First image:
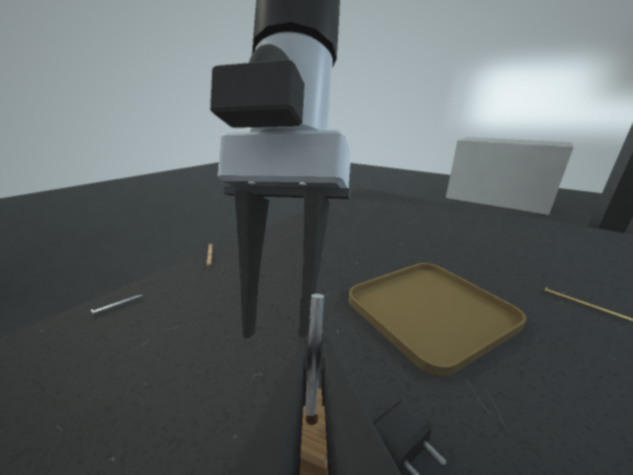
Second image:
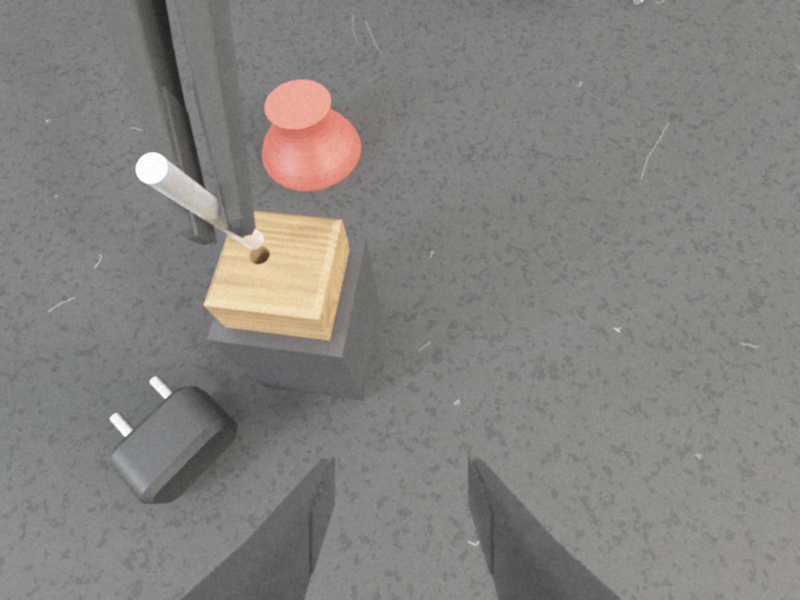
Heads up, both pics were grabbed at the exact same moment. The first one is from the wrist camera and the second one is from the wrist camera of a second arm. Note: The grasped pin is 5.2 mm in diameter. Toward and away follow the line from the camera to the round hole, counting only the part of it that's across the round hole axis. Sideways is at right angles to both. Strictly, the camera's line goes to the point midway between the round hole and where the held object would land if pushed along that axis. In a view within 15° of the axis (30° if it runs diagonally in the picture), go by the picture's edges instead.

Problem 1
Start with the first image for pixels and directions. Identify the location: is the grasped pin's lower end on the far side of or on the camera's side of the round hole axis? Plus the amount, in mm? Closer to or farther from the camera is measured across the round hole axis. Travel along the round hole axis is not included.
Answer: camera's side, 1.0 mm

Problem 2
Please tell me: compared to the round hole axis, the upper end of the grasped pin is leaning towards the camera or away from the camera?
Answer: away

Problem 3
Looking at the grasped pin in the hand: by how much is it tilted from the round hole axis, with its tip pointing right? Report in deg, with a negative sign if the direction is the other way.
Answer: -4

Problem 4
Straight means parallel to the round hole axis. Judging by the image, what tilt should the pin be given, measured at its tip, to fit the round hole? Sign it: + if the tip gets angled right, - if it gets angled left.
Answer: 4°
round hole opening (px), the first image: x=311, y=418
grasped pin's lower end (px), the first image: x=310, y=411
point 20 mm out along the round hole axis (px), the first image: x=311, y=387
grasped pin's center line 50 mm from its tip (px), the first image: x=317, y=300
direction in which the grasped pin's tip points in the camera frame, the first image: [-0.06, 0.99, 0.13]
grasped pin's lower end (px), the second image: x=254, y=240
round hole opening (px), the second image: x=259, y=255
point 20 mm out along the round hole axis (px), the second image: x=234, y=215
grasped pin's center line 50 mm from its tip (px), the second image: x=158, y=172
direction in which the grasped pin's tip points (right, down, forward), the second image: [0.03, 0.11, 0.99]
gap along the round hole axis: 6.4 mm
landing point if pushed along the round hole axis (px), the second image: x=261, y=251
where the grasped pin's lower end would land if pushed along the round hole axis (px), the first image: x=310, y=420

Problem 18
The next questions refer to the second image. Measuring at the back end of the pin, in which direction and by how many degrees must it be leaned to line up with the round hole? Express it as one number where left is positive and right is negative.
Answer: -9°
